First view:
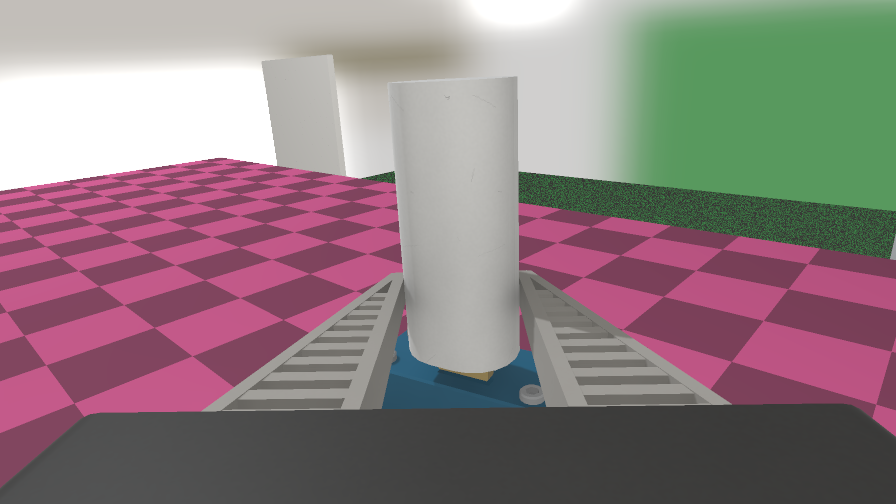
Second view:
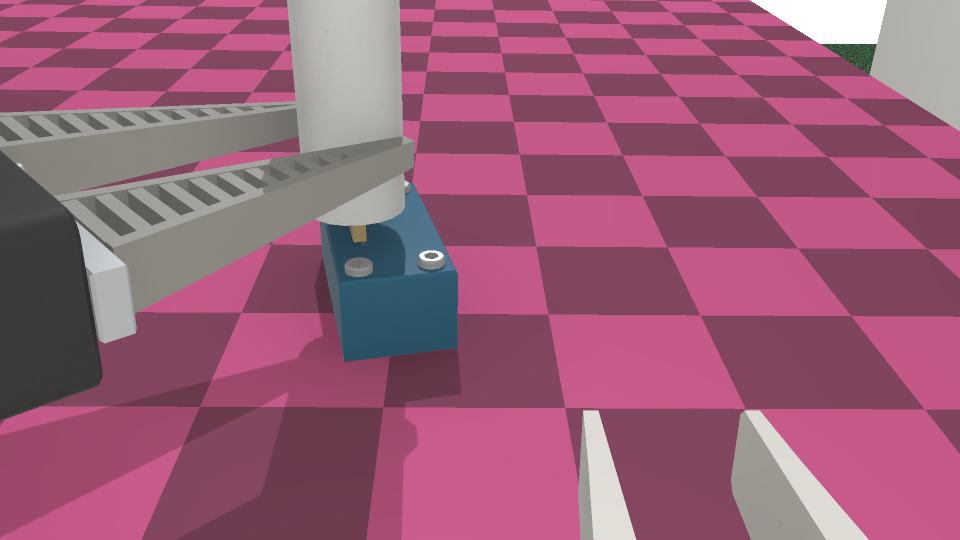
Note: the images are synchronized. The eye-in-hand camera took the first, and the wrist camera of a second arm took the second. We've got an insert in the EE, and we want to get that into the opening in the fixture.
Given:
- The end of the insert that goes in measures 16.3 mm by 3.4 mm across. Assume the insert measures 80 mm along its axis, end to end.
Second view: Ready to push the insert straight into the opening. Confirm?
Yes. It's lined up and straight, so slide it straight in.
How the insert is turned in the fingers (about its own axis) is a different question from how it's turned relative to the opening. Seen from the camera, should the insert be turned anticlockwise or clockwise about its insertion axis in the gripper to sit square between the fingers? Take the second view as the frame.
Anticlockwise
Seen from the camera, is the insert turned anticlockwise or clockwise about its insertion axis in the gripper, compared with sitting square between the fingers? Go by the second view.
Clockwise
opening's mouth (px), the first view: [465, 375]
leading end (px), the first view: [465, 372]
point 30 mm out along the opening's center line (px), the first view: [461, 278]
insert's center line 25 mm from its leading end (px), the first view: [461, 292]
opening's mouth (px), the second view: [356, 233]
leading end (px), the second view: [356, 229]
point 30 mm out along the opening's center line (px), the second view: [350, 124]
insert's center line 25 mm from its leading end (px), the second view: [350, 139]
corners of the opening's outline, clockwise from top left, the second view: [345, 220], [359, 219], [367, 246], [352, 247]
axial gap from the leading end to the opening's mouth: 1.1 mm
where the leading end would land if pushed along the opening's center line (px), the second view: [356, 232]
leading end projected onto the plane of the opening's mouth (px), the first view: [465, 375]
